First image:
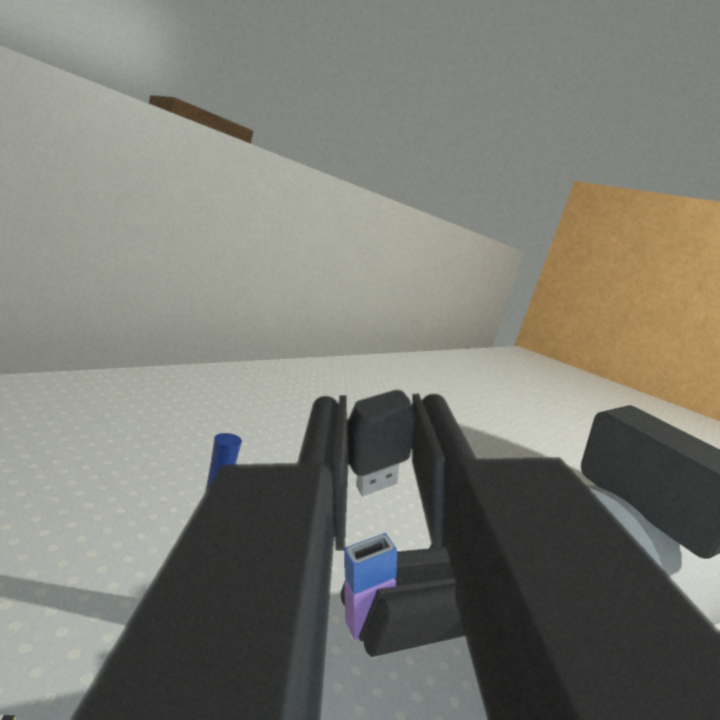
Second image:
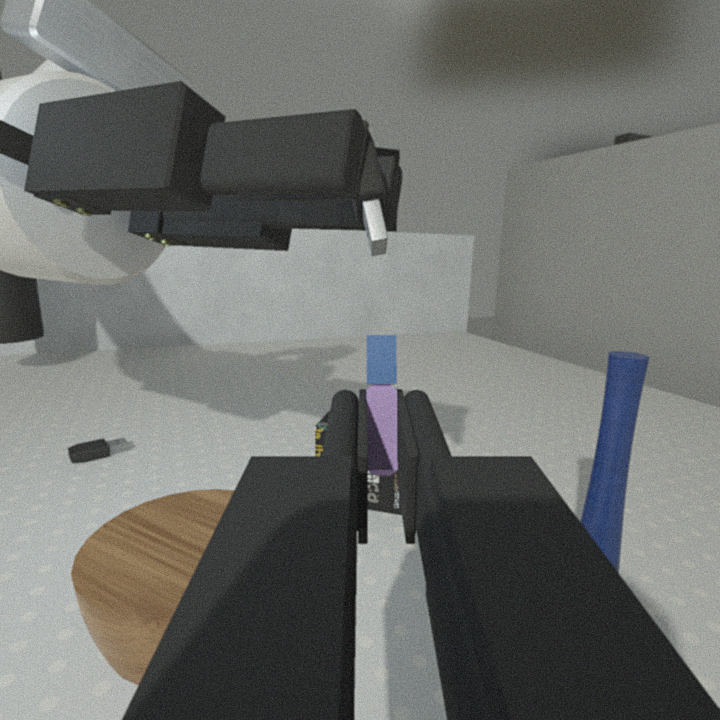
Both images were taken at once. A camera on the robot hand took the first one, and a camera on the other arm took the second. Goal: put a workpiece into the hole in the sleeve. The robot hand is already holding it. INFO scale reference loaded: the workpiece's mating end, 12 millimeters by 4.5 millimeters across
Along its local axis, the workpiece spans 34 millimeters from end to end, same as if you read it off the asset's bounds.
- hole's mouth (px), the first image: (370, 548)
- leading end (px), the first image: (376, 485)
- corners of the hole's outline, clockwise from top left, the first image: (350, 549), (383, 536), (390, 547), (356, 560)
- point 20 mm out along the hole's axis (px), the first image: (371, 499)
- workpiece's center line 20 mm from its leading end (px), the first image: (380, 439)
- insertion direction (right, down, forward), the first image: [0.00, 0.91, 0.41]
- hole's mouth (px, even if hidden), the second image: (380, 337)
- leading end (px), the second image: (379, 248)
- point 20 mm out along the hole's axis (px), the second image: (380, 268)
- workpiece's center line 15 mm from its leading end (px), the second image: (368, 198)
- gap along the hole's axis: 25 mm
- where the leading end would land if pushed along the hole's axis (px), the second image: (379, 337)
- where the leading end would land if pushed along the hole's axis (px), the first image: (375, 547)
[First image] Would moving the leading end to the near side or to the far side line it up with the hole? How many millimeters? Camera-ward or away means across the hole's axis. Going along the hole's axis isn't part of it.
1 mm to the near side
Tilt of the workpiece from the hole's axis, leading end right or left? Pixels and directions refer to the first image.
left
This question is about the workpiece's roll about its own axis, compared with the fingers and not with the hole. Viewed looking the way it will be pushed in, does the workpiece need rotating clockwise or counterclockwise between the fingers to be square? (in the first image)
clockwise
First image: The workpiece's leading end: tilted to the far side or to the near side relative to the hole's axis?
far side
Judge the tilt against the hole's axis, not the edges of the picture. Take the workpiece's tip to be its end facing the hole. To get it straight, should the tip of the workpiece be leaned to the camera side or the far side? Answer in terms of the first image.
Lean it 12° to the camera side.
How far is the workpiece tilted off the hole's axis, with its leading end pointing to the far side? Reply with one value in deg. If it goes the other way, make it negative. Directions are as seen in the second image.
-3
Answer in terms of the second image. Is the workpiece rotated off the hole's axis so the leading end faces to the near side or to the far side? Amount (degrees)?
3° to the near side
